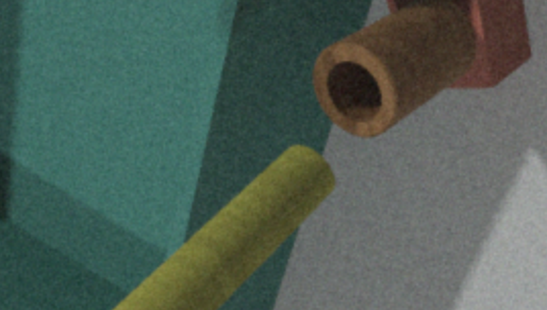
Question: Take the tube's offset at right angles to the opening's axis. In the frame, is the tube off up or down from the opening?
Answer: down
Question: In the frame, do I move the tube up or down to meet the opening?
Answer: up
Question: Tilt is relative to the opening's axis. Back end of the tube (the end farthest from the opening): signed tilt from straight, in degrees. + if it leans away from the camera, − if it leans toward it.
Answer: 8°
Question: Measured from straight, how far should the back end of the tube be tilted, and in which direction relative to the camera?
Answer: 8°, toward the camera
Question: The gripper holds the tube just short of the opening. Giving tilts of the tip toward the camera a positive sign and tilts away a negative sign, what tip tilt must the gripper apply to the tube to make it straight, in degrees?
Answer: -8°
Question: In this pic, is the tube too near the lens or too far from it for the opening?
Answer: Too far
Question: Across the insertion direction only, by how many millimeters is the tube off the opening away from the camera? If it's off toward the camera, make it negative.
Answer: +7.9 mm
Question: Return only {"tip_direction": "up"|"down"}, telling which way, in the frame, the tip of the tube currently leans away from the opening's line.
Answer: {"tip_direction": "up"}
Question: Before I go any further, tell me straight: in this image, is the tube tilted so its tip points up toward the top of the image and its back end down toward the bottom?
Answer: Yes
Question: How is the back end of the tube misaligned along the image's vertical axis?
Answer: Tilted down
